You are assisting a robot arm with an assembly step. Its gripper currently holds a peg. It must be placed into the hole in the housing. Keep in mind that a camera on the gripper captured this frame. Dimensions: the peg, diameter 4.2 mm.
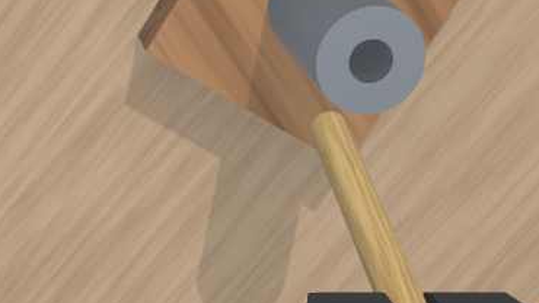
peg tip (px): (328, 128)
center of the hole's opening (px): (370, 61)
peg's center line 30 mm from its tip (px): (386, 266)
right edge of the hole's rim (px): (393, 60)
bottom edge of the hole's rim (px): (369, 83)
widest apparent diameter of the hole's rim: 47 px
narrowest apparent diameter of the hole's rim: 42 px
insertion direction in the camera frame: [-0.09, -0.43, 0.90]
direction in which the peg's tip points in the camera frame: [-0.06, -0.57, 0.82]
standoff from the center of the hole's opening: 8.3 mm
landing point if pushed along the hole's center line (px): (311, 106)
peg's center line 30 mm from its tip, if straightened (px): (401, 223)

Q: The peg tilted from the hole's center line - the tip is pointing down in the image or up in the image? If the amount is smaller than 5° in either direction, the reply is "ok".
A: up

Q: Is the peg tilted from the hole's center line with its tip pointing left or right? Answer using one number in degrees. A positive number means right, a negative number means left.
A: 2

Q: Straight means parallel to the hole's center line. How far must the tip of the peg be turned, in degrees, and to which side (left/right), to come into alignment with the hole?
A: 2 degrees, left

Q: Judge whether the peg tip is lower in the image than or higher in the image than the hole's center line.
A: lower

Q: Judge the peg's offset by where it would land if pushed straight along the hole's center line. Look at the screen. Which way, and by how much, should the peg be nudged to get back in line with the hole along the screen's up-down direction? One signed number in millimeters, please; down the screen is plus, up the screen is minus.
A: -5.4 mm

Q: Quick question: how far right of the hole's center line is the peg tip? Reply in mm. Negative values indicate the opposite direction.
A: -6.8
